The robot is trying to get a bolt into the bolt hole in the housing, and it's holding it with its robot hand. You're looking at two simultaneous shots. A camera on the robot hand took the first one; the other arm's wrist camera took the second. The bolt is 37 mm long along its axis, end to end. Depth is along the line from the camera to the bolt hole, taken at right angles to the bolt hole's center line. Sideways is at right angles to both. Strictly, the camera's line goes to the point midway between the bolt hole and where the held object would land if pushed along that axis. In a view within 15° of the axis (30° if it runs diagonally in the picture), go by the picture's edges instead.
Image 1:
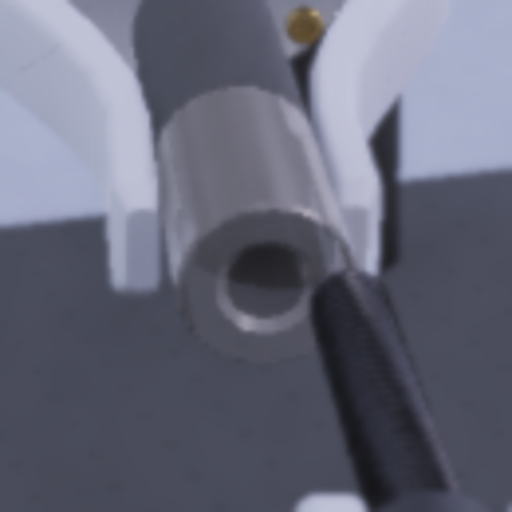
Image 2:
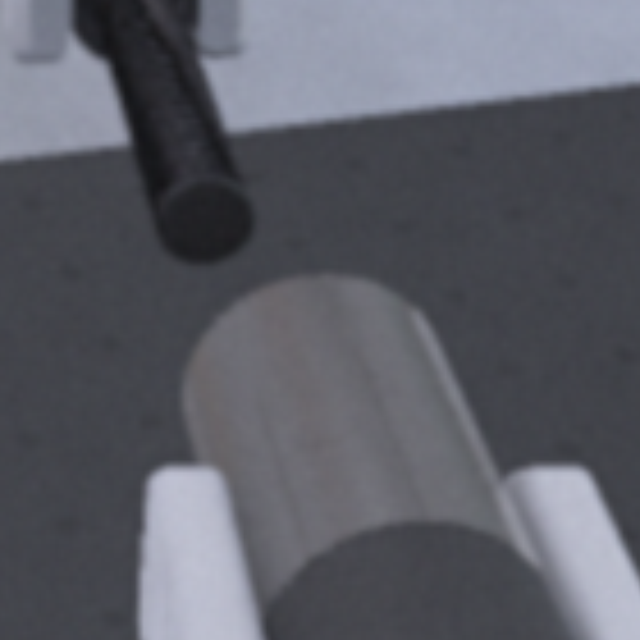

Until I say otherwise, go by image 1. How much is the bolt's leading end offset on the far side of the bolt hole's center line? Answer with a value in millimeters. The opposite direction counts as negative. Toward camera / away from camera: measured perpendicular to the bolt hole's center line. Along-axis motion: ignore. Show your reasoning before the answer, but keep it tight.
Image 1: leading end at x=347, y=302, bolt hole at x=267, y=287
Image 2: leading end at x=206, y=222, bolt hole at x=311, y=385
Let g be the gap along the axis, d the offset away from image 1's camera, and s the offset to the right in image 1
s ≈ 5.4 mm
In image 1 it looks 2.5 mm out along the axis: 0.47 g + 0.88 d - 0.03 s = 2.5
In image 2 it looks 10.8 mm out along the axis: 0.54 g - 0.67 d + 0.51 s = 10.8
Solving: g = 11.2 mm, d = -3.0 mm
Answer: -3.0
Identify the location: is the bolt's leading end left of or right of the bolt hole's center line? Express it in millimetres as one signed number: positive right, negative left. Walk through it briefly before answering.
Leading end at x=347, y=302, bolt hole at x=267, y=287
Gap along the axis ≈ 11.1 mm
Pushed straight in, it lands at x=326, y=235
Its miss has a component of 70.7 px right
Scale that way ≈ 13.07 px/mm
Offset = 70.7 / 13.07 = 5.4 mm
Answer: 5.4
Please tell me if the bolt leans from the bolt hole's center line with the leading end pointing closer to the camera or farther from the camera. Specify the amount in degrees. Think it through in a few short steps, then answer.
Leading end at x=347, y=302
20 mm back along its center line: x=393, y=446
If it were straight, that would be at x=393, y=446
The difference has a component of 0.0 px closer to the camera
At about 13.21 px/mm, that's 0.0 / 13.21 = 0.0 mm
Its rear end leans asin(0.0 / 20) = 0° that way
Answer: 0 deg
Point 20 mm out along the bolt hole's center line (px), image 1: x=301, y=418
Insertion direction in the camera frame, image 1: [0.00, -0.44, 0.90]
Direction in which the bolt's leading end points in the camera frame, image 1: [0.00, -0.44, 0.90]
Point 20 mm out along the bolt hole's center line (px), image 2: x=251, y=219
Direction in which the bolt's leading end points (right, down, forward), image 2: [0.02, 0.46, -0.89]
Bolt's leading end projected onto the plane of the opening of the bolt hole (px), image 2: x=237, y=316
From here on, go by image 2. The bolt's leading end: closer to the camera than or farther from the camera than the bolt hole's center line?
Closer
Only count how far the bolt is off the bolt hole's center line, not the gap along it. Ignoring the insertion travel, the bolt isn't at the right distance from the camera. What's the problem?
It's too close to the camera.
